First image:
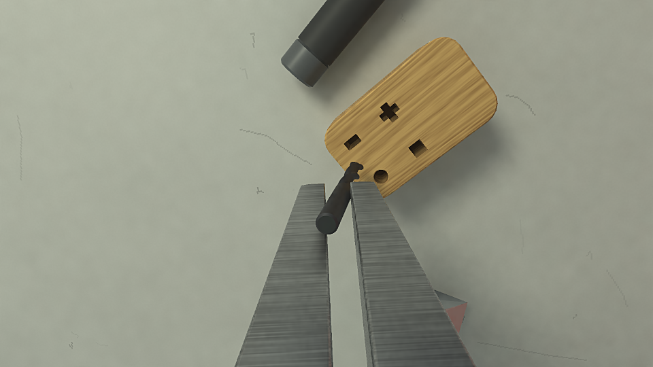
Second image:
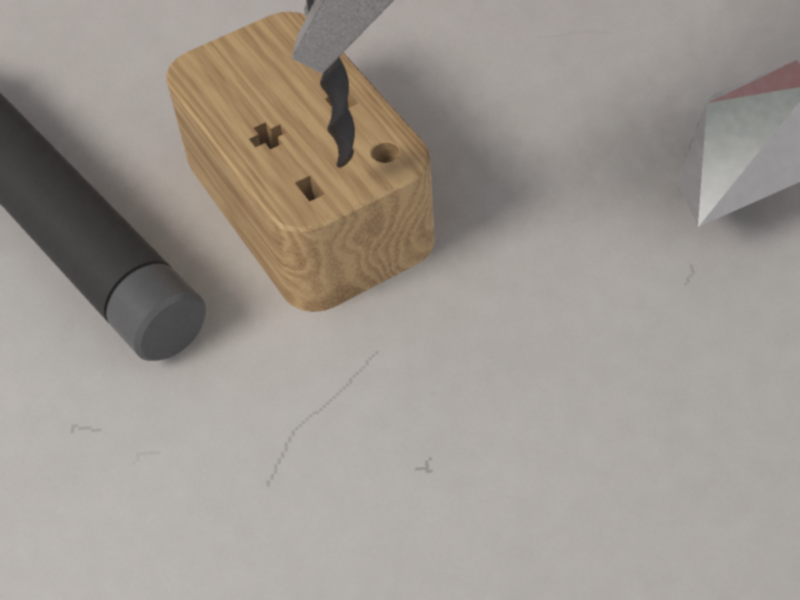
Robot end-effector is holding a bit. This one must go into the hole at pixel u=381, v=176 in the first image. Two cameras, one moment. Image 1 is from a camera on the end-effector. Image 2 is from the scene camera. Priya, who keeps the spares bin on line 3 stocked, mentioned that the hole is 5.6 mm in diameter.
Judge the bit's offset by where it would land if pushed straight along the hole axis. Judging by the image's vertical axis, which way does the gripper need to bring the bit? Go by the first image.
Down

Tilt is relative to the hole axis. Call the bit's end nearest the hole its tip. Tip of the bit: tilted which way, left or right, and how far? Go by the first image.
6° to the right

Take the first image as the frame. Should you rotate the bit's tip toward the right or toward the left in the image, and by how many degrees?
Toward the left, 6°

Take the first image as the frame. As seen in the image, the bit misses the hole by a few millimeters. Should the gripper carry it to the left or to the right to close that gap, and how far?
To the right, 9.5 mm

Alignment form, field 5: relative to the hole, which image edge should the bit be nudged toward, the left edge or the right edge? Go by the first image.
Right edge
